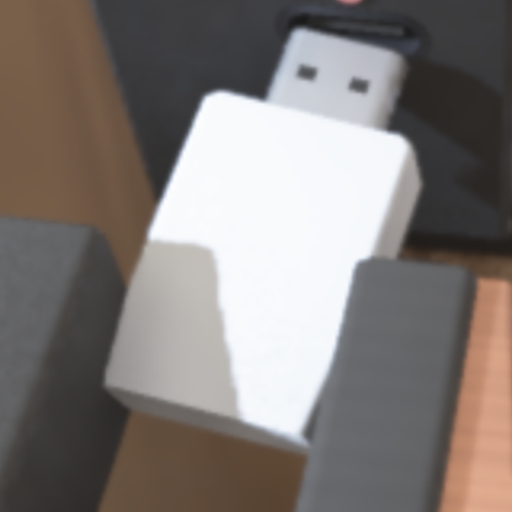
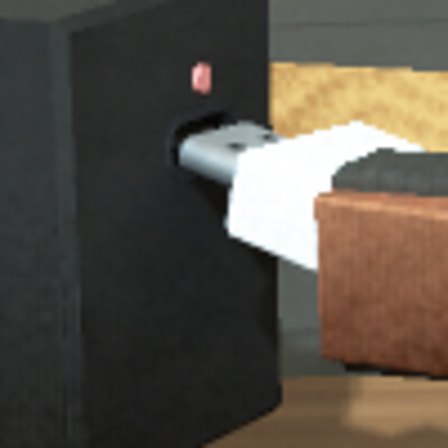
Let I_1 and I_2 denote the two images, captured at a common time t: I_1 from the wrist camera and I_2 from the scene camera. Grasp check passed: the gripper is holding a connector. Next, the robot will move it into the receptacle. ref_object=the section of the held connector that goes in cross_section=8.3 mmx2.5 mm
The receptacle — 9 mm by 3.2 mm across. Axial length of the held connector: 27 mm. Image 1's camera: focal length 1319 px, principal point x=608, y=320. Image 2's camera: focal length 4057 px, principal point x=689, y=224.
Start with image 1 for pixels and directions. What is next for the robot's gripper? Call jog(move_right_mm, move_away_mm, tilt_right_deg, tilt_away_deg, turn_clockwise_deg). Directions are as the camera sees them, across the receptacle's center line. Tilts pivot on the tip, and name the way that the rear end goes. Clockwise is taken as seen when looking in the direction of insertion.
jog(-0.1, -0.3, 7, -15, 1)

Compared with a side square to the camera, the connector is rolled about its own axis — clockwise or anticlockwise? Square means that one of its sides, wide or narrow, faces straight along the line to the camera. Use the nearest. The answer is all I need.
anticlockwise

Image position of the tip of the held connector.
x=351, y=47

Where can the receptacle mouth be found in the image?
x=353, y=34

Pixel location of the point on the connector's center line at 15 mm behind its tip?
x=279, y=241

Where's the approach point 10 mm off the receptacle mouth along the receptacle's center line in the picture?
x=327, y=145

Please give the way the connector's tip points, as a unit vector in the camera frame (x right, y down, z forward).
[0.25, -0.91, 0.34]

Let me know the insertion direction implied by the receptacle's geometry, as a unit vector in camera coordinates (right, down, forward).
[0.06, -0.84, 0.55]

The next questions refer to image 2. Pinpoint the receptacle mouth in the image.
x=202, y=139

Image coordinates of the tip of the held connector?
x=214, y=144

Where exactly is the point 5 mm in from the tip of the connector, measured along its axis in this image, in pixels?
x=268, y=166

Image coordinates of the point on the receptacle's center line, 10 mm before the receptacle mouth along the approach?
x=326, y=148

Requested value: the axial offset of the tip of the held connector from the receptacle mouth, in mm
0.9

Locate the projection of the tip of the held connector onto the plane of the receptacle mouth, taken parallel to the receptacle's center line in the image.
x=202, y=143

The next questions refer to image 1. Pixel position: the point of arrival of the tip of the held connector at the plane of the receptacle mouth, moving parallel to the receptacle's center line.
x=353, y=37

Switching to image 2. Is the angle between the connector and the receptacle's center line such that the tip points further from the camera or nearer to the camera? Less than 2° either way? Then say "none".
further

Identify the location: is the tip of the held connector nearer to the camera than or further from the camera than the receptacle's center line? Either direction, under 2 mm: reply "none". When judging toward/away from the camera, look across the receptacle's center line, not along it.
none

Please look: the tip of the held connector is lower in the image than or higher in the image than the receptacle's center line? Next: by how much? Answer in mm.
0.3 mm lower
